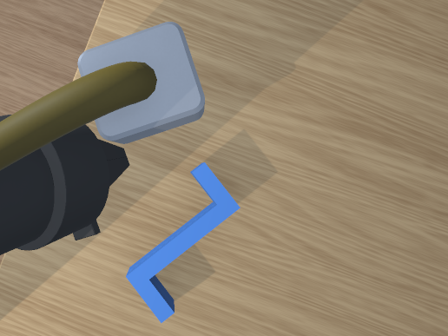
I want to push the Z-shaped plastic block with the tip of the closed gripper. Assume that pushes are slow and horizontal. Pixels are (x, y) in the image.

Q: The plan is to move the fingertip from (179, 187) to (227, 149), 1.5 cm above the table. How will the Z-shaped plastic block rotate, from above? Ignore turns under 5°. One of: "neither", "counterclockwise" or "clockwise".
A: clockwise
